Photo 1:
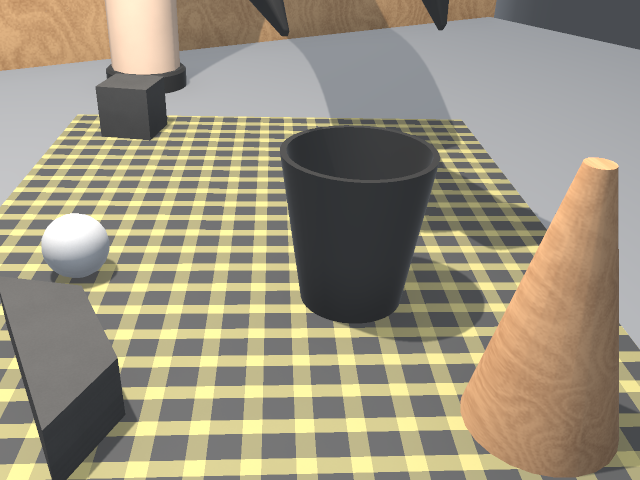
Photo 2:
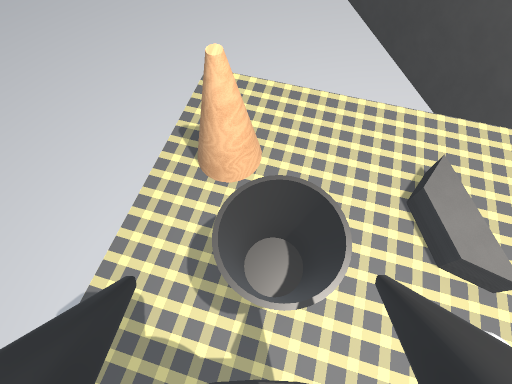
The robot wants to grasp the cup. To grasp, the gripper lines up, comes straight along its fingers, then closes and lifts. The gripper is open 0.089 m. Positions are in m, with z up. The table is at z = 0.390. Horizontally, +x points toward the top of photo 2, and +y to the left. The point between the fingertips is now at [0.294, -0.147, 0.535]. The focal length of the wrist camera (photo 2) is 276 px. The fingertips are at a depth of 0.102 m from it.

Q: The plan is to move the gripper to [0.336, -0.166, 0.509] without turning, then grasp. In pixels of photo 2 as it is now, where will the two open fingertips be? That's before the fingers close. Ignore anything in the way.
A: [207, 206] and [377, 205]

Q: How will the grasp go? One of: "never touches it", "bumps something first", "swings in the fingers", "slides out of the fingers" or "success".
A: never touches it

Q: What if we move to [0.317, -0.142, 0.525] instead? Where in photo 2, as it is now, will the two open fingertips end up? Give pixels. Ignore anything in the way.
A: [142, 230] and [344, 229]

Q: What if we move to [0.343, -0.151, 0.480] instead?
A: [190, 214] and [331, 213]

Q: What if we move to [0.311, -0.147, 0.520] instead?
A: [156, 246] and [355, 246]
